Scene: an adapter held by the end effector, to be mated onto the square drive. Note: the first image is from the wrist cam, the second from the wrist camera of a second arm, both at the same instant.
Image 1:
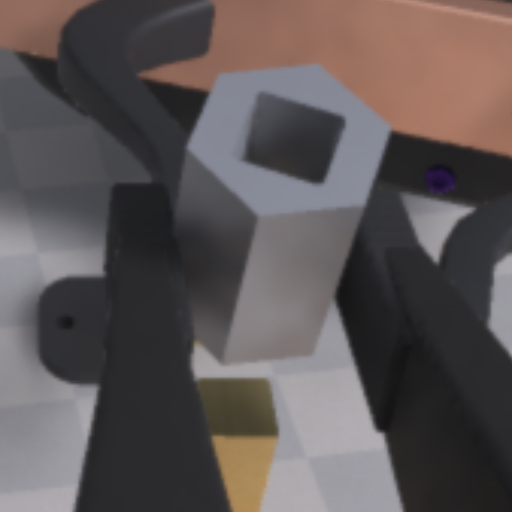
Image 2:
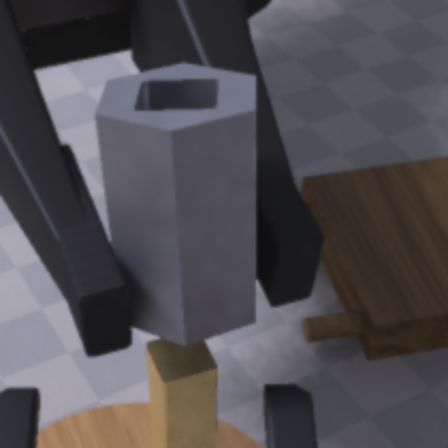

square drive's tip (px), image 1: (237, 406)
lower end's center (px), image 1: (249, 294)
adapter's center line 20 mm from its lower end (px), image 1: (274, 196)
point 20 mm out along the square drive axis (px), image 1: (260, 297)
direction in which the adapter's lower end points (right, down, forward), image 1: [0.02, 0.57, 0.82]
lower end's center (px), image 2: (190, 303)
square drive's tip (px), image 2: (181, 355)
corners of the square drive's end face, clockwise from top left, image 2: (144, 342), (198, 328), (218, 368), (162, 383)
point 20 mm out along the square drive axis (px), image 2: (178, 261)
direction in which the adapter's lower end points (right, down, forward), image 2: [0.05, 0.75, 0.66]
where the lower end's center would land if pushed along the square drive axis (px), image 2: (191, 374)
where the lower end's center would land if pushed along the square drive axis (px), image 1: (231, 379)
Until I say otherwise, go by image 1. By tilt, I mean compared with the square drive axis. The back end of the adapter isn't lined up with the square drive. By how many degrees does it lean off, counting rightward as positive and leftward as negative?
+2°
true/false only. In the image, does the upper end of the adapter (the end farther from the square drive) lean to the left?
false
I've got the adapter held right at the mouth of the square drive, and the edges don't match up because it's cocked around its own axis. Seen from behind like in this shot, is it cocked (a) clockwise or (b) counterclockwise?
a
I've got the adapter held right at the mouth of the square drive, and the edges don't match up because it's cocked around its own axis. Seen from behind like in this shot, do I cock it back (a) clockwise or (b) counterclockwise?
b
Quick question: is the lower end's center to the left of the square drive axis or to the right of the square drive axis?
left
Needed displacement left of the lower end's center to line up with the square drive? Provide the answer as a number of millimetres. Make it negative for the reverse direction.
-1
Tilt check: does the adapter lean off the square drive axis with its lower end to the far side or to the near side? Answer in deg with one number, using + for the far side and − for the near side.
11
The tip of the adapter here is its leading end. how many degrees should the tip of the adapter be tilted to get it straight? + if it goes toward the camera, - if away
+11°
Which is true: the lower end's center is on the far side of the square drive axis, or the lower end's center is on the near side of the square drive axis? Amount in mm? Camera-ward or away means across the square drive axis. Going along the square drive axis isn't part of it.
far side, 4 mm
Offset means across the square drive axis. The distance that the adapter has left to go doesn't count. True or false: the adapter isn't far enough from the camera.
False
